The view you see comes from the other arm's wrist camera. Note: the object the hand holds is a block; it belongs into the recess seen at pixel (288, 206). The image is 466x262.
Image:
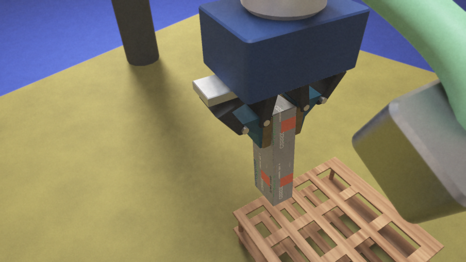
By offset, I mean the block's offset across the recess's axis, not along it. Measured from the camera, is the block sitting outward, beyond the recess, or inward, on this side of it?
Inward

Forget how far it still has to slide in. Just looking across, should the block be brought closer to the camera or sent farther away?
farther away

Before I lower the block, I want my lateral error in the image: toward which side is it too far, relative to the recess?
The left.

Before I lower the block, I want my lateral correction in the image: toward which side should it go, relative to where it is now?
The right.

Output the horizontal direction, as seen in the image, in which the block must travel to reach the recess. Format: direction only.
right

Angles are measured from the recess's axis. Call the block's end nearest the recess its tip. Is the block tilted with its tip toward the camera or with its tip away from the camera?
It's tilted 4° with its tip toward the camera.

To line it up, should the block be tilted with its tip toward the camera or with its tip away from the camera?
Tilt it 4° with its tip away from the camera.

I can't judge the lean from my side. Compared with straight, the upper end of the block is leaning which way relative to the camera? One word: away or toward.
away

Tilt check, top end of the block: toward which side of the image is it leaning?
Left

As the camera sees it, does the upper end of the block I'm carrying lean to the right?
No
